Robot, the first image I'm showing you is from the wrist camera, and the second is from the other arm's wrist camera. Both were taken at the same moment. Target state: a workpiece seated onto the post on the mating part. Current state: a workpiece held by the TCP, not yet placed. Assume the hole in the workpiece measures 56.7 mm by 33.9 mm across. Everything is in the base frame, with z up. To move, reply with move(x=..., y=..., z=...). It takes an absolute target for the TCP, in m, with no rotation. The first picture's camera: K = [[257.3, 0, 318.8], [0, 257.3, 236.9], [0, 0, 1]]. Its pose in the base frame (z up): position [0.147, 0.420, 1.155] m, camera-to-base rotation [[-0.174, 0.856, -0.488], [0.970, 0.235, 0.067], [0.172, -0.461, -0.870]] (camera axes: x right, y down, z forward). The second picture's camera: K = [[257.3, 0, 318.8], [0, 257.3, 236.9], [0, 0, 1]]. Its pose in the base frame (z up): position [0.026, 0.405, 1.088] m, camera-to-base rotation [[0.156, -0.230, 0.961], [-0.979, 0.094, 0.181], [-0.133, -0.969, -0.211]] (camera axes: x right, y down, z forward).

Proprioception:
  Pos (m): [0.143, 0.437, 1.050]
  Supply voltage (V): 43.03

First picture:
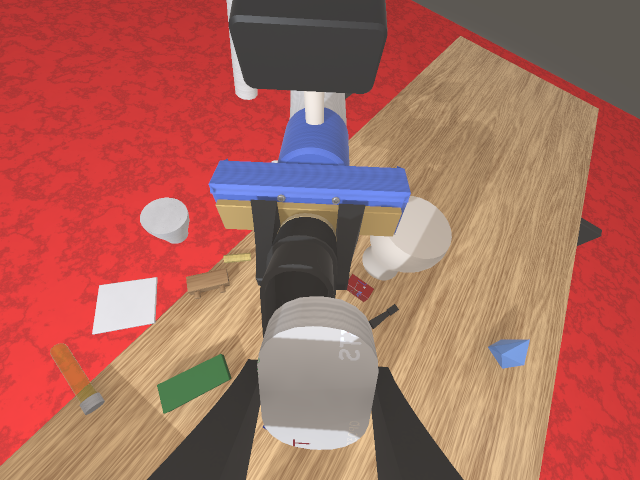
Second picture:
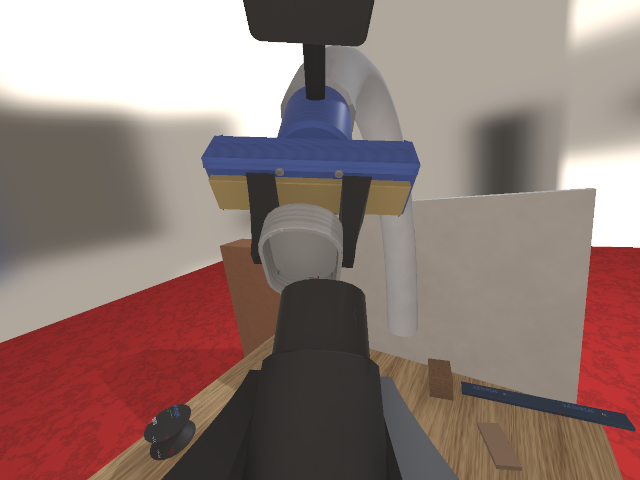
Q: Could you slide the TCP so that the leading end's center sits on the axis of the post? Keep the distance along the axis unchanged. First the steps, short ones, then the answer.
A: Now at [0.143, 0.437, 1.050]
Move by [0.000, -0.011, -0.001]
x: 0.143 + 0.000 = 0.143
y: 0.437 - 0.011 = 0.426
z: 1.050 - 0.001 = 1.049
Answer: move(x=0.143, y=0.426, z=1.049)

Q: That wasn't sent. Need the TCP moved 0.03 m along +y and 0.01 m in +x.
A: move(x=0.153, y=0.467, z=1.050)

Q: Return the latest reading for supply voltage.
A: 43.03 V
